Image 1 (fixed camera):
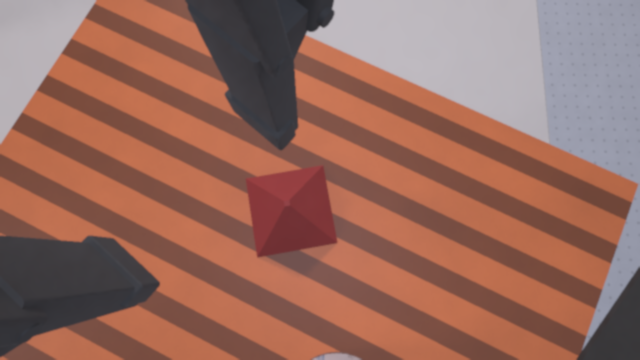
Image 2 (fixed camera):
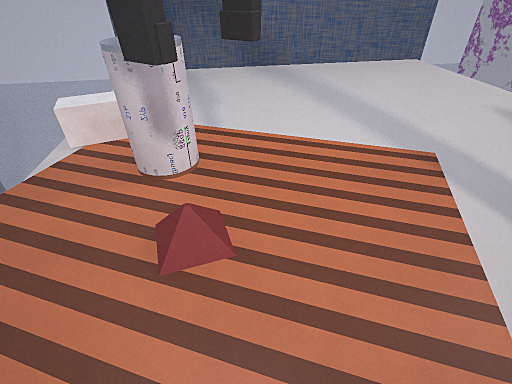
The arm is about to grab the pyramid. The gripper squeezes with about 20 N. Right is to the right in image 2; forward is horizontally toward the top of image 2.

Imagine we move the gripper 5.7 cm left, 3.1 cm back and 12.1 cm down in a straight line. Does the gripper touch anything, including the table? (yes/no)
yes
